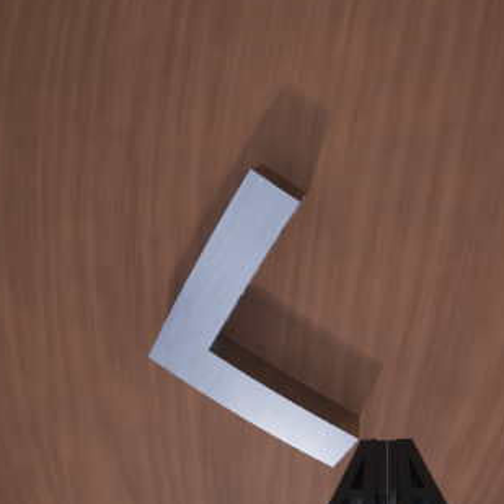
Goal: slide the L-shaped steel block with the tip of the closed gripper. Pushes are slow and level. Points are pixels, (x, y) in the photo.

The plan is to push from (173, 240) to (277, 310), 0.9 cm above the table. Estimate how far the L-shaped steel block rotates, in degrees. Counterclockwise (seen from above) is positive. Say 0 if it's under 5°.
-29
